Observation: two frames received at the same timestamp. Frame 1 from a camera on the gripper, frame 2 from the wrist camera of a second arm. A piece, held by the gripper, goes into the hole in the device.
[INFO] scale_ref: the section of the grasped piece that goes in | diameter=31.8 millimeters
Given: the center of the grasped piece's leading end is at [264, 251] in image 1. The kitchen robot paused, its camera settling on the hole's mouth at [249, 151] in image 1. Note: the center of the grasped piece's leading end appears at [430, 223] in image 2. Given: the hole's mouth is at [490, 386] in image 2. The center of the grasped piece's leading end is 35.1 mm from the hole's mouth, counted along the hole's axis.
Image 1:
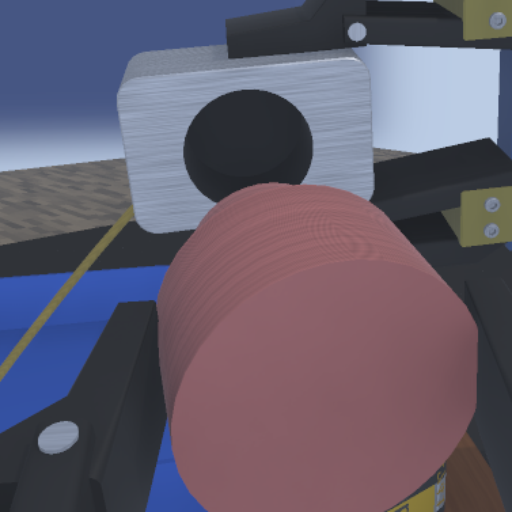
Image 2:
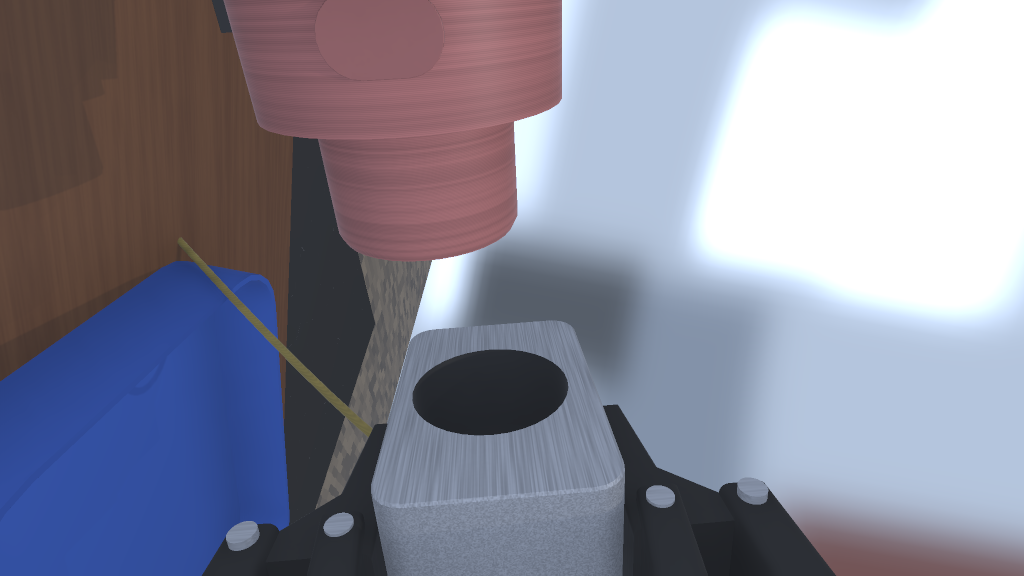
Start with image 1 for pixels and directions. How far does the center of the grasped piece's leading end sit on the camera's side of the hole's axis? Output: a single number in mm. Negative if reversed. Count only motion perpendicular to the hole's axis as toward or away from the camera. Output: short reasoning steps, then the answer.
Image 1: leading end at [264, 251], hole at [249, 151]
Image 2: leading end at [430, 223], hole at [490, 386]
Let g be the gap along the axis, d the offset away from image 1's camera, and s the offset to the right in image 1
s ≈ -0.7 mm
In image 1 it looks 20.7 mm out along the axis: 0.37 g + 0.93 d = 20.7
In image 2 it looks 29.9 mm out along the axis: 0.85 g - 0.02 d - 0.53 s = 29.9
Solving: g = 34.9 mm, d = 8.4 mm
Answer: -8.4
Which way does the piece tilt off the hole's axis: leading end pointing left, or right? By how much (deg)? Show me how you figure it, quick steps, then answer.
Leading end at [264, 251]
30 mm back along its center line: [304, 336]
If it were straight, that would be at [280, 341]
The difference has a component of 24.7 px right
At about 6.03 px/mm, that's 24.7 / 6.03 = 4.1 mm
Its tail end leans asin(4.1 / 30) = 8° that way, so its leading end points left
Answer: Left, 8°
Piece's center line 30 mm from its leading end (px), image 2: [406, 42]
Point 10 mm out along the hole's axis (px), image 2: [486, 343]
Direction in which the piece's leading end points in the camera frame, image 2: [0.05, 0.87, 0.49]
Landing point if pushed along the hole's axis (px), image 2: [450, 389]
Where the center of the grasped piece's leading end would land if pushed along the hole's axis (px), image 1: [251, 181]
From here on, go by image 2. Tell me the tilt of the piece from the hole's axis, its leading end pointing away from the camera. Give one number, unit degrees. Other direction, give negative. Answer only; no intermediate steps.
8
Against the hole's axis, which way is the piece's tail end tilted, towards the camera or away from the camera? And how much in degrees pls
Towards, 8°
